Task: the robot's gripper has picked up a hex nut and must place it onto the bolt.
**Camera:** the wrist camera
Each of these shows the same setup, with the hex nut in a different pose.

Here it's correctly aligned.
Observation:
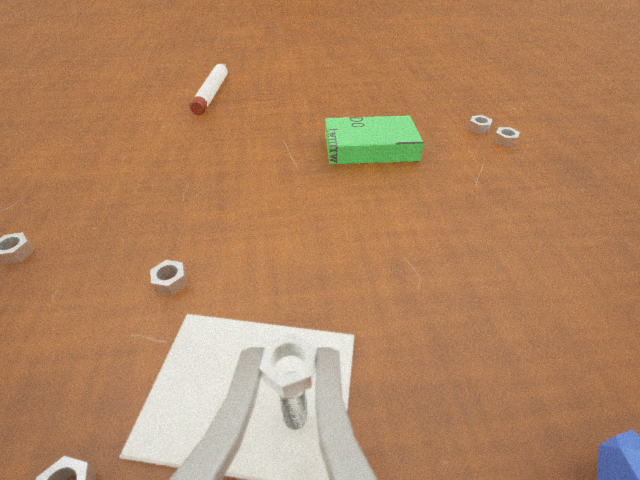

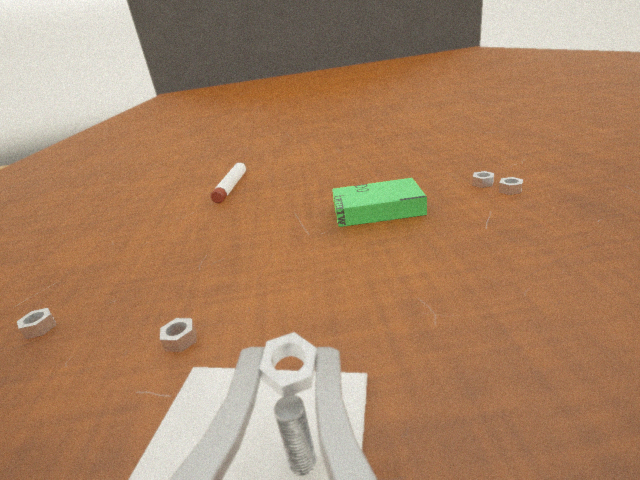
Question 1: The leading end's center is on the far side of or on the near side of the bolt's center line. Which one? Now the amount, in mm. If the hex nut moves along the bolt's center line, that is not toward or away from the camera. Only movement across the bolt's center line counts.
far side, 6.9 mm
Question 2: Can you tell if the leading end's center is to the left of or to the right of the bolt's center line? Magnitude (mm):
right, 2.4 mm
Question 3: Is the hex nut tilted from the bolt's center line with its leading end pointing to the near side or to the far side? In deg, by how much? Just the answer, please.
far side, 17.2°
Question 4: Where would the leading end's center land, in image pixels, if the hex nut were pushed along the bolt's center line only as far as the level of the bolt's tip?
x=292, y=382

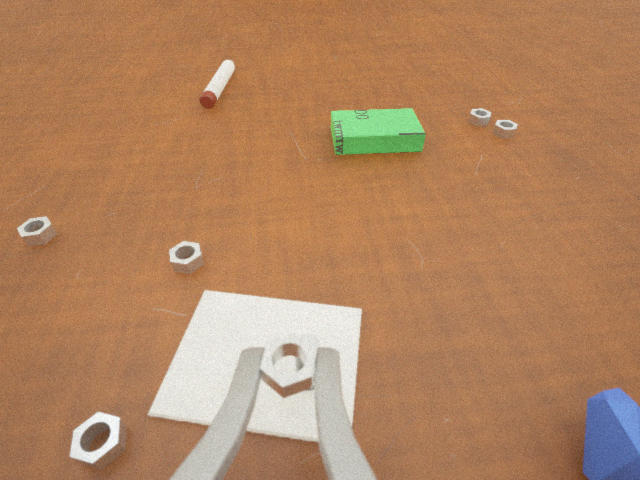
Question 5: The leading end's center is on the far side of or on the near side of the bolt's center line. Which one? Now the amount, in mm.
near side, 12.2 mm
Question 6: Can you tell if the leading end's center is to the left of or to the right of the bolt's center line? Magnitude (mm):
left, 5.4 mm
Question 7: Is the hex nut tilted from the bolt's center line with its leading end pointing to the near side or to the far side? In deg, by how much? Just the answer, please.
far side, 0.4°
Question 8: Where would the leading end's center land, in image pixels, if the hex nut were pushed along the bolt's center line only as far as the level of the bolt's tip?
x=291, y=385

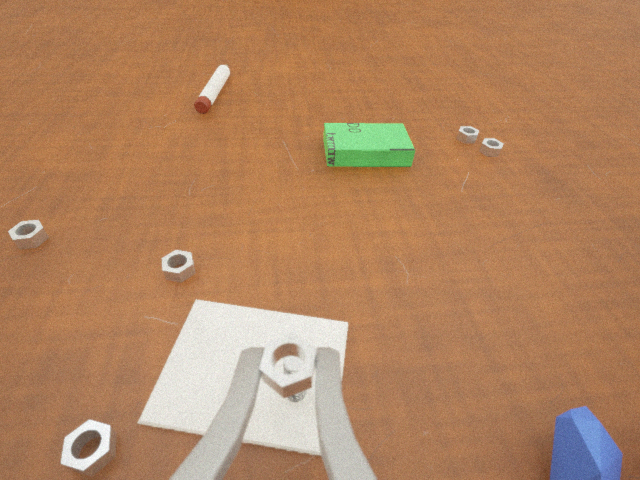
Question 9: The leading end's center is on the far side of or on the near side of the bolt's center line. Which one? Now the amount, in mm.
near side, 12.1 mm
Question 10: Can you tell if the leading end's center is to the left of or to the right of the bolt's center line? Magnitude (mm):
left, 1.5 mm
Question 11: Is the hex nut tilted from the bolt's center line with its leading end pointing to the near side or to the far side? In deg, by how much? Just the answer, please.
near side, 0.3°
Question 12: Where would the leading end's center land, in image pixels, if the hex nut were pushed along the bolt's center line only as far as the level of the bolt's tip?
x=290, y=398

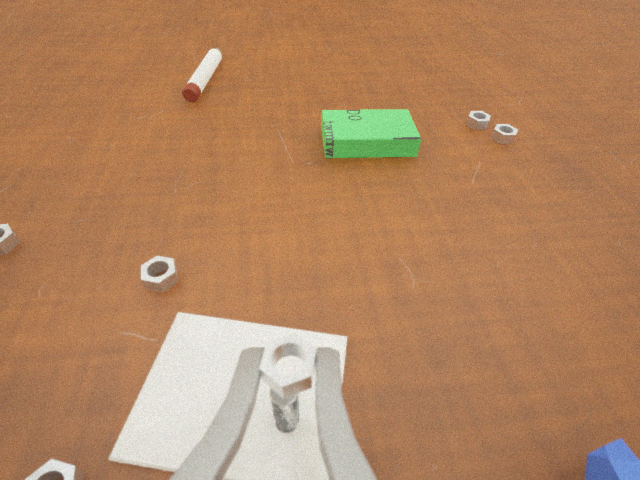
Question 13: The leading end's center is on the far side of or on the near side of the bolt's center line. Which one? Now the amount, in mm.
far side, 1.8 mm
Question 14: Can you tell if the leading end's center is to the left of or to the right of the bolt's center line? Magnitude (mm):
right, 2.0 mm
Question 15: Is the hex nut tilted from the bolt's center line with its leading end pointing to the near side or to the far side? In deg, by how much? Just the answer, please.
near side, 2.3°
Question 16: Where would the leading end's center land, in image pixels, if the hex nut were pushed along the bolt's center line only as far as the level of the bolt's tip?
x=290, y=383

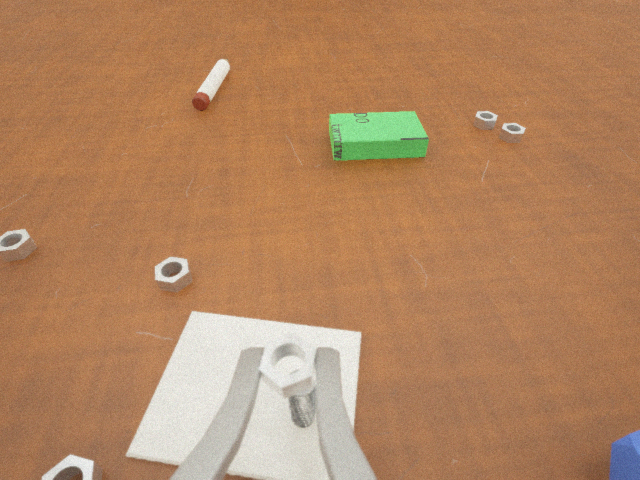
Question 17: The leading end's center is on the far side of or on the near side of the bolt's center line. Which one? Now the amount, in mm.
far side, 0.6 mm
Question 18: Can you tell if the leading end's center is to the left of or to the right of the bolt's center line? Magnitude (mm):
left, 2.3 mm
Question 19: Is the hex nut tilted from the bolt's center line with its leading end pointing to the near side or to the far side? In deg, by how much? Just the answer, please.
far side, 0.2°
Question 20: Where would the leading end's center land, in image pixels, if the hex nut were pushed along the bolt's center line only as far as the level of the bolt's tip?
x=291, y=380

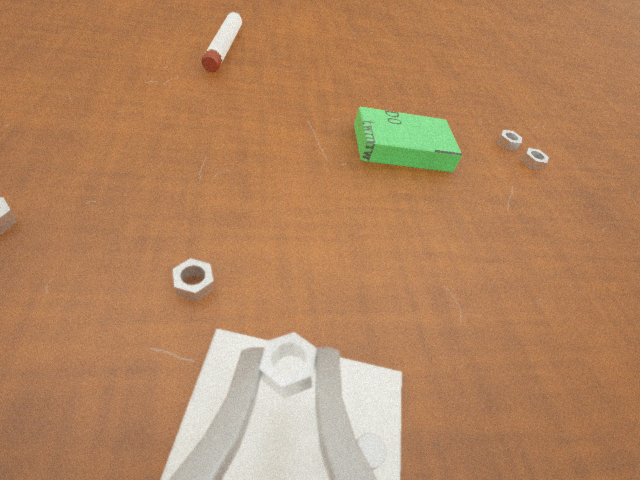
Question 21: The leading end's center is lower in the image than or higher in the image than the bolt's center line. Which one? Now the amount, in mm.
higher, 17.2 mm
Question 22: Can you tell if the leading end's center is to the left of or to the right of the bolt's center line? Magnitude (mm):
left, 21.0 mm
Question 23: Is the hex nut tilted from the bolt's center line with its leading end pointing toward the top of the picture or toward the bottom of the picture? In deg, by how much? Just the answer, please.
down, 5.6°
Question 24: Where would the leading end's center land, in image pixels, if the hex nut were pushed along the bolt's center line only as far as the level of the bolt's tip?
x=289, y=373
